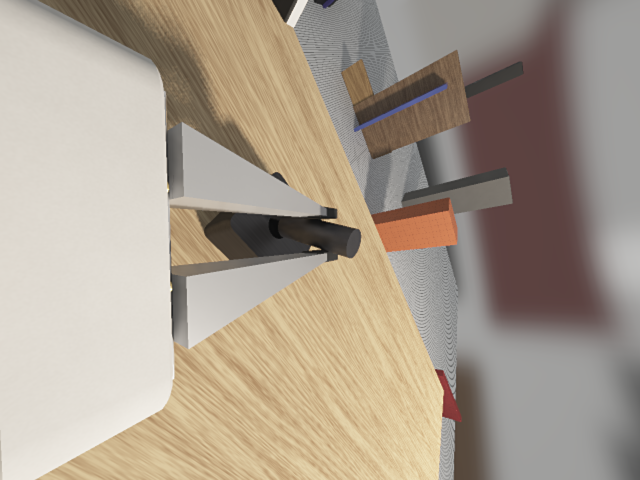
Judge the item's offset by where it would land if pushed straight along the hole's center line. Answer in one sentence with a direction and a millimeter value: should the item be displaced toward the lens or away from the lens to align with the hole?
It should be displaced 2 mm away from the lens.
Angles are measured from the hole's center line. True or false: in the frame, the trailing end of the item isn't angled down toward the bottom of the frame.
False
